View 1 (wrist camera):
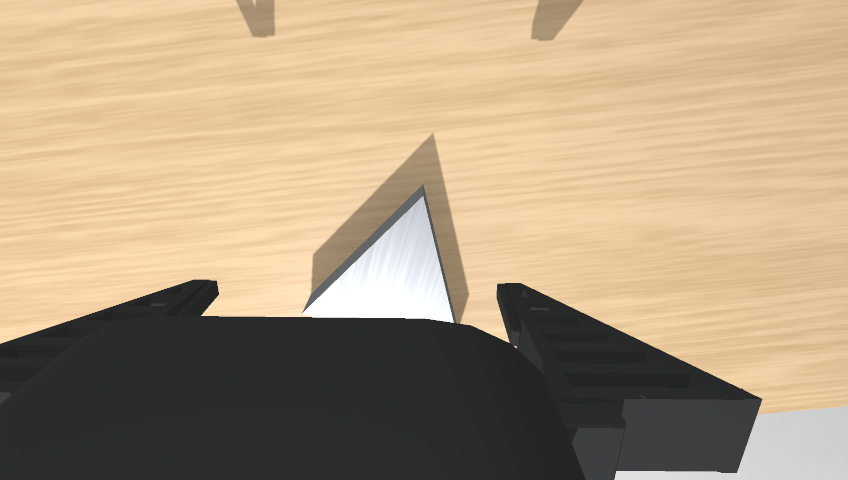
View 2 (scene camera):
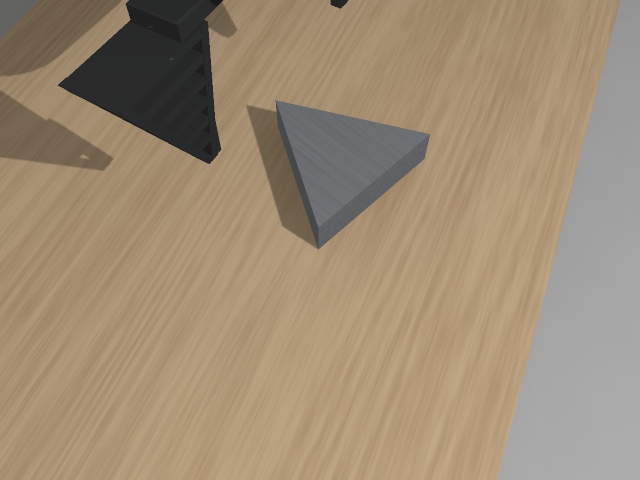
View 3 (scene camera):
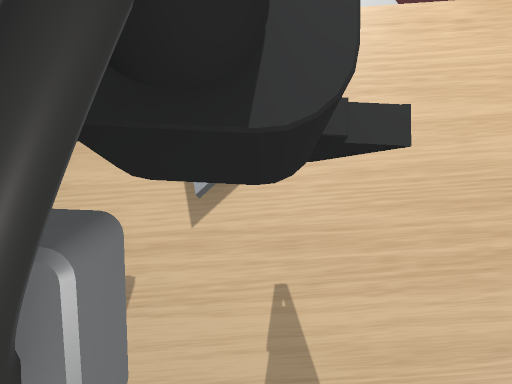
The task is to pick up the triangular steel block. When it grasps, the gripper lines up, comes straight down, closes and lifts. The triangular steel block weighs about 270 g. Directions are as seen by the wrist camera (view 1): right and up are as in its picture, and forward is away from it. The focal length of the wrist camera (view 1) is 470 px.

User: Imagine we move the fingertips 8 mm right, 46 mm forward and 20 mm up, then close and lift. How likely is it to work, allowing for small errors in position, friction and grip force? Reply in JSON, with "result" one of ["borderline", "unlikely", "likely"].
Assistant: {"result": "borderline"}

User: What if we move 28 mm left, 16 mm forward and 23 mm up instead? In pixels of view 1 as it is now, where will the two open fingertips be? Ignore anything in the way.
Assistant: (156, 213) and (406, 216)

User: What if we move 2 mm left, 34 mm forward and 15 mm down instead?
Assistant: (253, 317) and (477, 319)

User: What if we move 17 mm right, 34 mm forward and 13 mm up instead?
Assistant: (304, 244) and (527, 246)

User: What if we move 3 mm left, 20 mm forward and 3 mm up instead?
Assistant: (235, 271) and (478, 274)

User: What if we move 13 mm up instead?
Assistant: (218, 241) and (496, 244)

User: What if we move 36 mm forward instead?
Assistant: (261, 277) and (481, 279)
